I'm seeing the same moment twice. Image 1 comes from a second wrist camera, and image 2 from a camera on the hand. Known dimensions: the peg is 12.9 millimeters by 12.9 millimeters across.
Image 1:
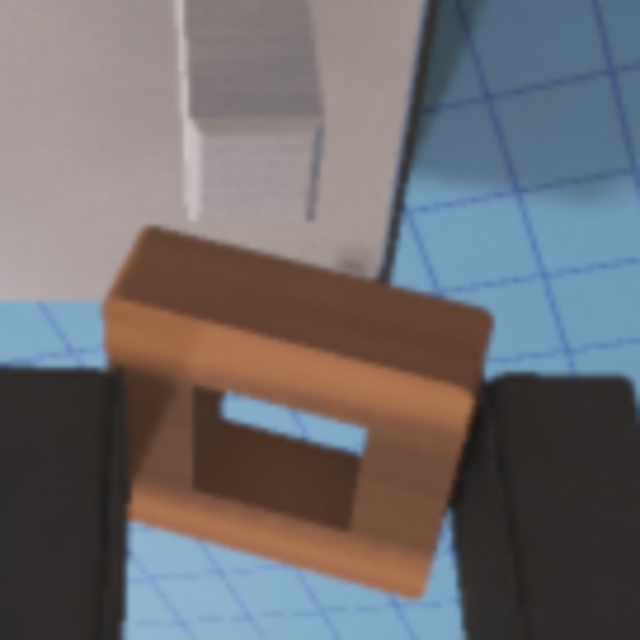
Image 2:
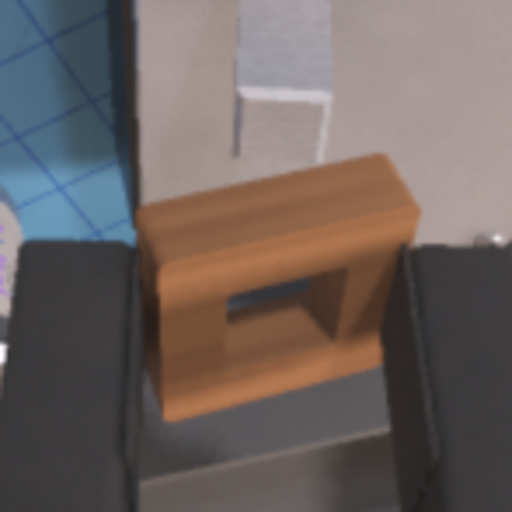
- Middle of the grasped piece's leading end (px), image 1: (303, 385)
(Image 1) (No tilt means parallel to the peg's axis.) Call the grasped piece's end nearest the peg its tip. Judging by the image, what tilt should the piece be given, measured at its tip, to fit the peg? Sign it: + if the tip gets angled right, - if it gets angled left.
-20.7°
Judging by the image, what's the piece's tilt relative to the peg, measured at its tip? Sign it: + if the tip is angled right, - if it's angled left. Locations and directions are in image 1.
20.7°
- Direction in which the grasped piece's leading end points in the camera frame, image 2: [-0.34, -0.77, 0.55]
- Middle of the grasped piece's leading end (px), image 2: (258, 266)
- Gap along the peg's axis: 26 mm
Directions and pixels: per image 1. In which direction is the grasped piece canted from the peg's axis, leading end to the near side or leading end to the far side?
Far side
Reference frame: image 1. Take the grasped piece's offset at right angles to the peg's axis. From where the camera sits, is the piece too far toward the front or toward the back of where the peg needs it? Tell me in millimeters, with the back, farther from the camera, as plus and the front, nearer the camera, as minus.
+2 mm
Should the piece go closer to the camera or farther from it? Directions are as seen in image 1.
Closer
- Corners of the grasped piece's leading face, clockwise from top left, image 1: (139, 219), (499, 308), (443, 527), (148, 447)
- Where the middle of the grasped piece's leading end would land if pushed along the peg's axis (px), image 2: (261, 122)
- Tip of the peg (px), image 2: (280, 131)
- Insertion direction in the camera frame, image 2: [0.02, -0.81, 0.58]
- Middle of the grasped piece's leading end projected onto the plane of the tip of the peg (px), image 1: (282, 190)
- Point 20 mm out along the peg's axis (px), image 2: (280, 241)
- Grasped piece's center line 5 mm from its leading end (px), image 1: (287, 427)
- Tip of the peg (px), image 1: (255, 178)
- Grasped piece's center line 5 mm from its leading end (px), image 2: (272, 296)
